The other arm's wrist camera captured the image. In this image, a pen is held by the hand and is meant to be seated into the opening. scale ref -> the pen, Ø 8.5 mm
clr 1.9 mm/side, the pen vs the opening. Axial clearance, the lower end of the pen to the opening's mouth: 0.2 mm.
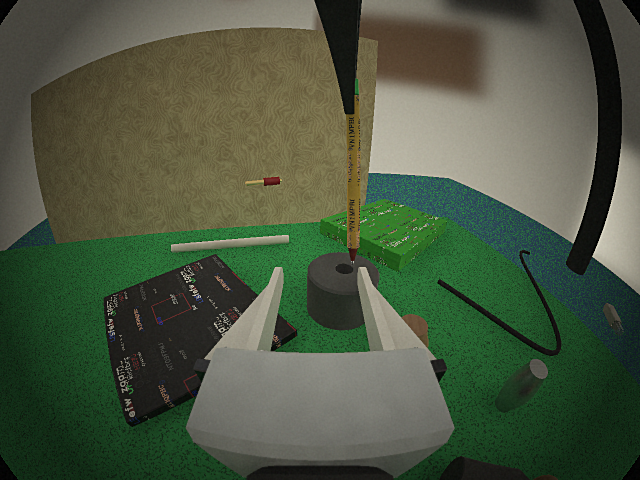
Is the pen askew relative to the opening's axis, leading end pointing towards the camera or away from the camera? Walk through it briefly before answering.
If it were straight, the pen would be seen about 57° from end-on
It's seen about 66° from end-on
Its rear end leans 66 - 57 = 9° away from the camera, so its leading end points towards the camera
Answer: towards

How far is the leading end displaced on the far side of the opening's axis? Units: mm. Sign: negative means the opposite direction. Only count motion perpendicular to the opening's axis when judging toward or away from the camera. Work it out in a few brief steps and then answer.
Leading end at [352, 264], opening at [344, 268]
Gap along the axis ≈ 0.2 mm
Pushed straight in, it lands at [352, 265]
Its miss has a component of 4.3 px away from the camera
Scale that way ≈ 0.8 px/mm
Offset = 4.3 / 0.8 = 5.4 mm
Answer: 5.4
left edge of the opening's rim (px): [335, 267]
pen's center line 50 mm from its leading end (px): [353, 192]
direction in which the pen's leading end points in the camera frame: [0.02, 0.95, 0.31]
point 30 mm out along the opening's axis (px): [348, 228]
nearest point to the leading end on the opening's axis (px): [344, 268]
